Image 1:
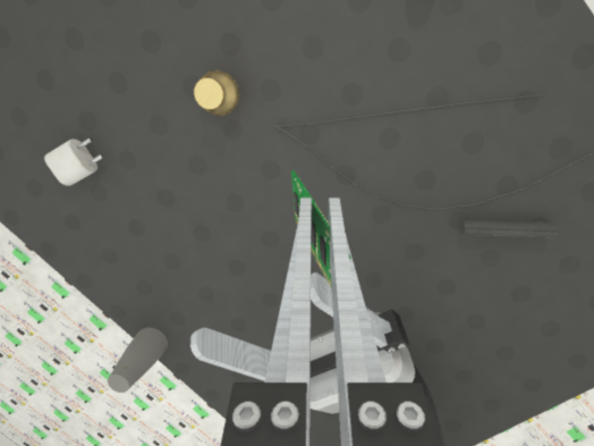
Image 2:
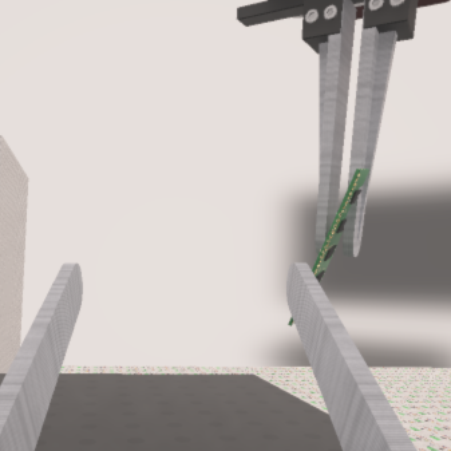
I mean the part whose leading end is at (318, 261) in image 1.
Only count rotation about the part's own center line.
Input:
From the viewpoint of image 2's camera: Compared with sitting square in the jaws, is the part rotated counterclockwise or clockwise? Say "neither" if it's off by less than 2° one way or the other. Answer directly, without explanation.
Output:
clockwise
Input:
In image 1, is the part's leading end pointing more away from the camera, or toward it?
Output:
away
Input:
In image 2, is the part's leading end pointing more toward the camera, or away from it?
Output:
toward
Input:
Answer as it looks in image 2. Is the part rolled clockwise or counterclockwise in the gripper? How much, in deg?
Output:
19° clockwise
